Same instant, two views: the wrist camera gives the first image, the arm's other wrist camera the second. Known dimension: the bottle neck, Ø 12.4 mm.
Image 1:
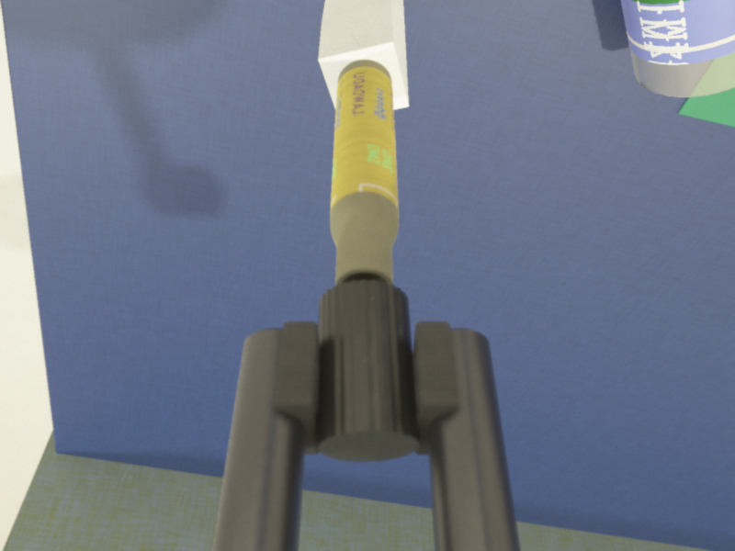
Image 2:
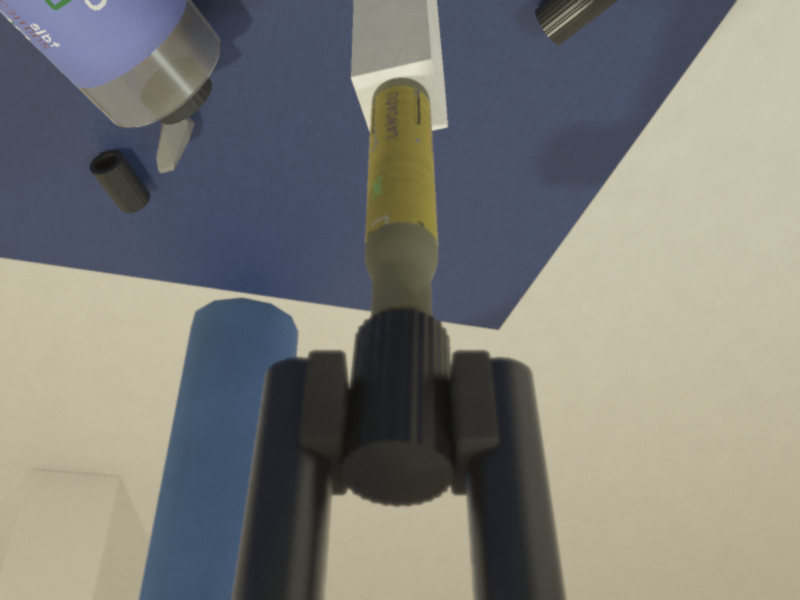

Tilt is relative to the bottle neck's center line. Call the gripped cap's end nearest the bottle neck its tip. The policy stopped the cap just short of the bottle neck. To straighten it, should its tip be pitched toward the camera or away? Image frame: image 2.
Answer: Its tip should be pitched toward the camera.

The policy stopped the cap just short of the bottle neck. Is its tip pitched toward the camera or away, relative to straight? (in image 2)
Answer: Its tip is pitched away from the camera.

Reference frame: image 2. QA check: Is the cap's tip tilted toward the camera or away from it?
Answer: The tip is tilted 8° away from the camera.

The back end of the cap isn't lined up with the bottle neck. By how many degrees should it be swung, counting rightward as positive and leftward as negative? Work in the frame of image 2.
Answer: +2°

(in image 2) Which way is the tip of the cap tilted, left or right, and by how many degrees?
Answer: Right, 2 degrees

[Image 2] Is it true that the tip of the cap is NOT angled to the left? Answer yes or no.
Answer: yes
